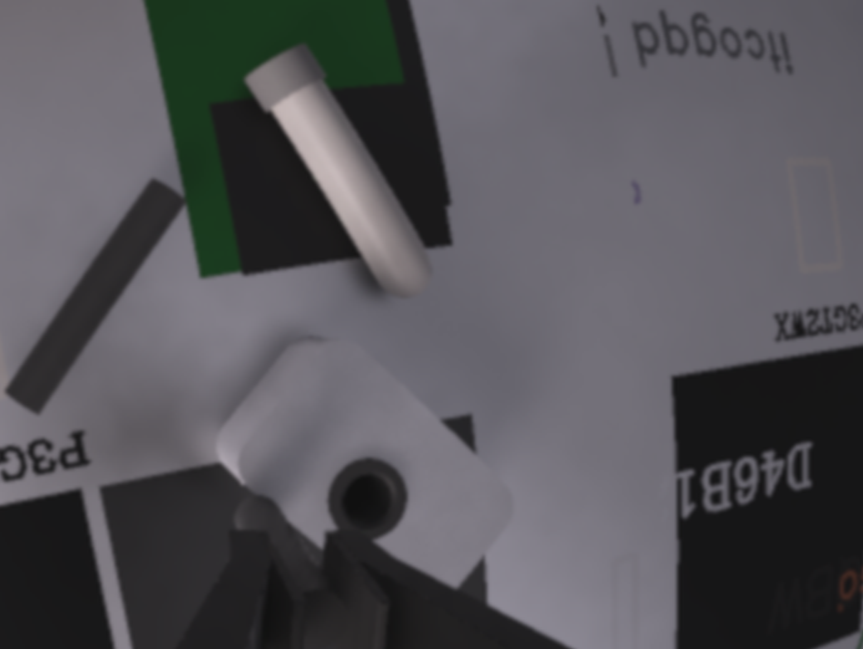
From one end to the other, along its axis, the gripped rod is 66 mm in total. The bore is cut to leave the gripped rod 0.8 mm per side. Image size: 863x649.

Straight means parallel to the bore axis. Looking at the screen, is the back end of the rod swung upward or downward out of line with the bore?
downward
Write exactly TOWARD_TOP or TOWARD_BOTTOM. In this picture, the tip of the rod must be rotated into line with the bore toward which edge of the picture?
TOWARD_BOTTOM
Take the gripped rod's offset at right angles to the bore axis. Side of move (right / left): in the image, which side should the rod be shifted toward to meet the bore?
Right
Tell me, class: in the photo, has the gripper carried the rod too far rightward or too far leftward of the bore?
It has carried it too far leftward.
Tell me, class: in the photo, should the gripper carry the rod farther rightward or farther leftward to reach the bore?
It should carry it farther rightward.
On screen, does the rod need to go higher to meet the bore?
Yes
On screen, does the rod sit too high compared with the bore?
No
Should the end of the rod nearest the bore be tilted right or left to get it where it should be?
left
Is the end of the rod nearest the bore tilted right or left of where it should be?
right
